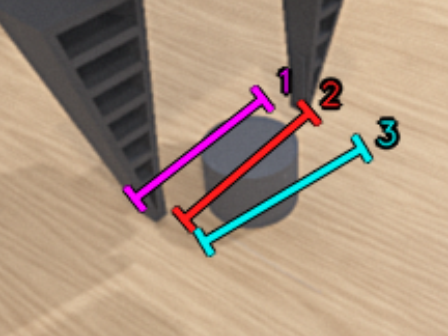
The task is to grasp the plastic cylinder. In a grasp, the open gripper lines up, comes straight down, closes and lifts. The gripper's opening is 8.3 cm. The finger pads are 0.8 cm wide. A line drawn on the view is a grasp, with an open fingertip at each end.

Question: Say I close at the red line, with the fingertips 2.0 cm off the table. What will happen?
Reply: It's held firmly, and lifts cleanly.
